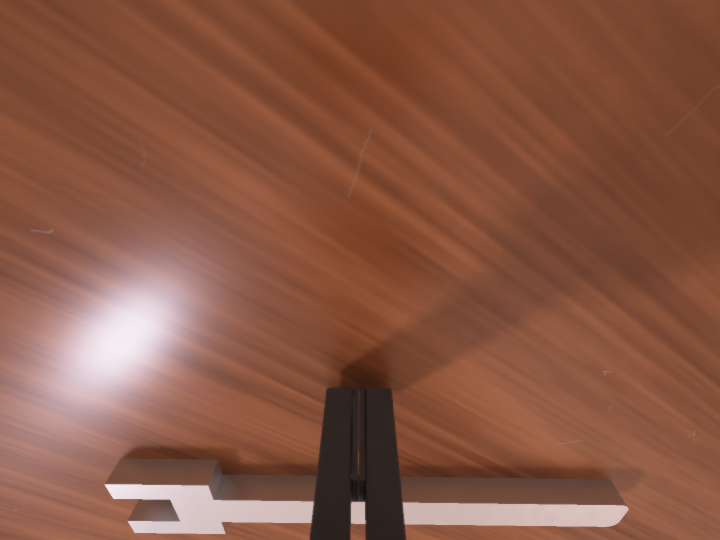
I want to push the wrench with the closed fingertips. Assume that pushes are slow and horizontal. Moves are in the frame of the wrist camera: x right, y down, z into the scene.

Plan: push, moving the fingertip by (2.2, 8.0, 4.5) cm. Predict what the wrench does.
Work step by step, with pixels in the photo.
The push goes from (358, 397) to (406, 532).
In the photo, it goes mostly down.
The center of mass is at (349, 499).
The push's line passes right of the center of mass.
Pushing down, right of the center of mass, turns it clockwise.
Answer: It slides, and turns clockwise by about 20° (seen from above).

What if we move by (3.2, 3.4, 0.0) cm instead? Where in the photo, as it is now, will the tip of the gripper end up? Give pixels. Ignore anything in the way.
(454, 499)

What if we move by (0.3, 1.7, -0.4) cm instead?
(369, 454)

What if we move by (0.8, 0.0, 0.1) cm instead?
(381, 396)
